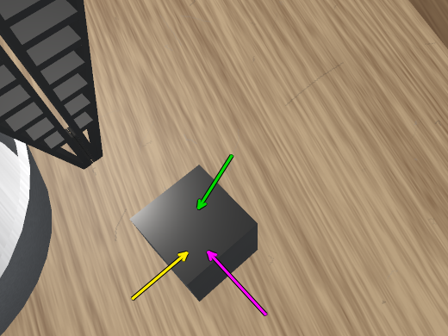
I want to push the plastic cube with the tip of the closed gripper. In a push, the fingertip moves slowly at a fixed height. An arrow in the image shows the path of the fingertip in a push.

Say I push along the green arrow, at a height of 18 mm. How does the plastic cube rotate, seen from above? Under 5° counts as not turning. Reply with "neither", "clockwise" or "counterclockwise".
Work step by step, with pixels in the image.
The push goes from (231, 155) to (198, 207).
In the image, it goes mostly down.
The center of mass is at (199, 235).
The push's line passes left of the center of mass.
Pushing down, left of the center of mass, turns it counterclockwise.
Answer: counterclockwise
